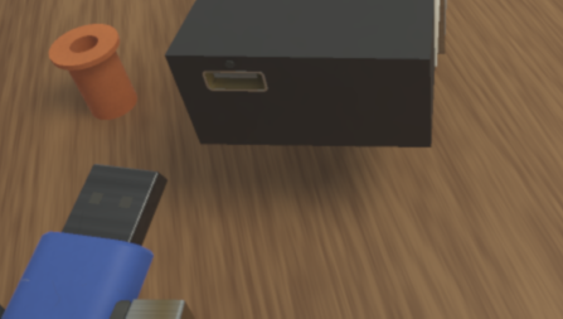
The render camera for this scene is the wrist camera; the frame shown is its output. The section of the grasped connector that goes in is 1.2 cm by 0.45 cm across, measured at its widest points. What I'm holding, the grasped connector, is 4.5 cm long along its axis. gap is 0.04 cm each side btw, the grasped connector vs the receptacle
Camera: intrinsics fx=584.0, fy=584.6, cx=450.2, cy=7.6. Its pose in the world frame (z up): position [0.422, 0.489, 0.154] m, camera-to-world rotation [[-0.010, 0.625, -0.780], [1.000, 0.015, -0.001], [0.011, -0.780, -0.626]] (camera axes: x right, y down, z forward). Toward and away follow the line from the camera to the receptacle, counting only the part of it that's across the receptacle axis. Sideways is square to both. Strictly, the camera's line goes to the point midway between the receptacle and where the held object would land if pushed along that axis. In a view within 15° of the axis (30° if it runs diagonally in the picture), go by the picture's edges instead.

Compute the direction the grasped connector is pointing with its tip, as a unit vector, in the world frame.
[-0.95, 0.11, 0.30]

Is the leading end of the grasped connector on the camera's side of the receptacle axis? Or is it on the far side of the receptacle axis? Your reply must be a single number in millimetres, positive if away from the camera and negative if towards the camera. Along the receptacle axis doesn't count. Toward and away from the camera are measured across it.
-3

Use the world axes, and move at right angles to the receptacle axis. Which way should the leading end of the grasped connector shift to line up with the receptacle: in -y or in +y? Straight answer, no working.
+y

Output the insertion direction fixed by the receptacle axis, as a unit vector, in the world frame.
[-1.00, 0.00, 0.00]

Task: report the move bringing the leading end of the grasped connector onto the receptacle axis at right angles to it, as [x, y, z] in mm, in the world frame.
[0.0, 7.9, -7.6]

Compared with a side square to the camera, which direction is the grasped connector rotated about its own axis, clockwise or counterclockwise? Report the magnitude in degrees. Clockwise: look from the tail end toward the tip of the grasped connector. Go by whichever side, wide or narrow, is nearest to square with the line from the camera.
31° counterclockwise

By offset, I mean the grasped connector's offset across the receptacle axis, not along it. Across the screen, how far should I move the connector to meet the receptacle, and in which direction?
11 mm to the right

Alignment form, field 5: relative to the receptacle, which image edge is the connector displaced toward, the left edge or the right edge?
Left edge

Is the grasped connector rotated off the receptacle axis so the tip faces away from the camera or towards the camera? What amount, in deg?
19° towards

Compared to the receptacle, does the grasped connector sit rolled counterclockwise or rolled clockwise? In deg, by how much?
0°

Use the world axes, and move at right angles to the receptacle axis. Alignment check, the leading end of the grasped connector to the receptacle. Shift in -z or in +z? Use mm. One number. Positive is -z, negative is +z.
8

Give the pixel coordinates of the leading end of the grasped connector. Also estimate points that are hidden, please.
(131, 171)

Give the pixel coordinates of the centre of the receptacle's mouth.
(235, 81)

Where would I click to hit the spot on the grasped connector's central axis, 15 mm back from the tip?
(92, 261)

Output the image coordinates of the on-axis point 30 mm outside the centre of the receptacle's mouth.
(187, 198)

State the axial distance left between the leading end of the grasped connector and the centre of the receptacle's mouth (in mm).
30

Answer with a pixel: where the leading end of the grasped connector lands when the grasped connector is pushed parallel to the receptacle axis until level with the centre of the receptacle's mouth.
(191, 56)

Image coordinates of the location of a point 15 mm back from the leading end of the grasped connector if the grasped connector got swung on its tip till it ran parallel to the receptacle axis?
(89, 252)

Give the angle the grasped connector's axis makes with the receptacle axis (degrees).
19
